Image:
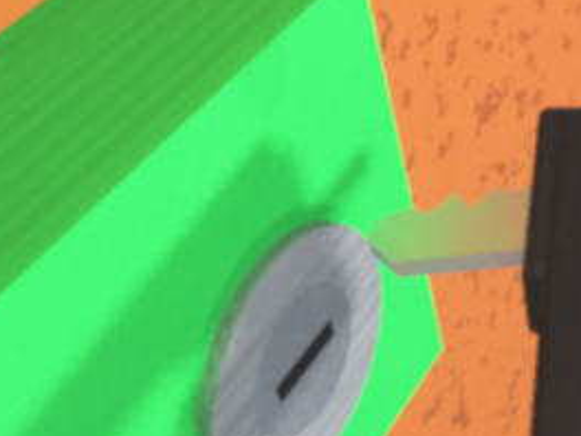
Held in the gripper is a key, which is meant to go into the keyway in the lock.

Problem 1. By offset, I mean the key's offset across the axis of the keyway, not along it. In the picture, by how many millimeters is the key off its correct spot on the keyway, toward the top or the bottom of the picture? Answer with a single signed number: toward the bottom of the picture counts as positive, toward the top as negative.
-11.6 mm

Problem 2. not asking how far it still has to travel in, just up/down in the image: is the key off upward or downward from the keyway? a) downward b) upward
b

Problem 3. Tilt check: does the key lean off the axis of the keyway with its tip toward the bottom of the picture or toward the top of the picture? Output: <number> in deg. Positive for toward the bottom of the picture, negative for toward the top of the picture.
19

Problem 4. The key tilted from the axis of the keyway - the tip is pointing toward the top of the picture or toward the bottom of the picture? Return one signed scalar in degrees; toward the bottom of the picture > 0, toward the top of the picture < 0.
19

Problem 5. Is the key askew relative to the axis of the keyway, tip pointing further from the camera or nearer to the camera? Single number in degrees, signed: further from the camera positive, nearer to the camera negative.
-2

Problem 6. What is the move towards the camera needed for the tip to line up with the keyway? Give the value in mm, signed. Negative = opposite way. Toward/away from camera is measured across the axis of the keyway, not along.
-7.1

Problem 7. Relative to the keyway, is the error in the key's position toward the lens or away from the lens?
Toward the lens

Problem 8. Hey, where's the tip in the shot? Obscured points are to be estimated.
x=374, y=238

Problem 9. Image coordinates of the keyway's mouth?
x=305, y=360

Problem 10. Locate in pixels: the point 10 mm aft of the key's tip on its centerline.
x=485, y=227

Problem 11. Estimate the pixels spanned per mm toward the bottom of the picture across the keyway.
11.7

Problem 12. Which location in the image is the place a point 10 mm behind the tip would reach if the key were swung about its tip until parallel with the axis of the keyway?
x=477, y=266

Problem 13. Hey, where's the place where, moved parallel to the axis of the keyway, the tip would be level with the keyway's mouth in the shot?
x=309, y=220
